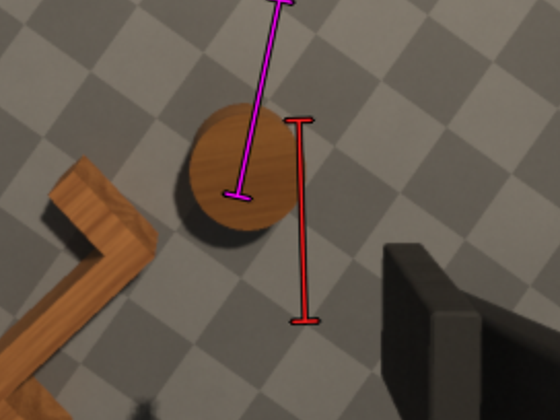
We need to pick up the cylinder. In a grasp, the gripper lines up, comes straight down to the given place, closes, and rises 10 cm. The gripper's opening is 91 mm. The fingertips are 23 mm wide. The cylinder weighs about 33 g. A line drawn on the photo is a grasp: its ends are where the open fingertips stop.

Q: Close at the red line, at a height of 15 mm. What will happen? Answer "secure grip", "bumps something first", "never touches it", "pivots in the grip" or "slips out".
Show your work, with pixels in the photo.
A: Open fingertips: (298, 120) and (305, 321)
Way in: a finger hits the cylinder at (274, 125).
Answer: bumps something first
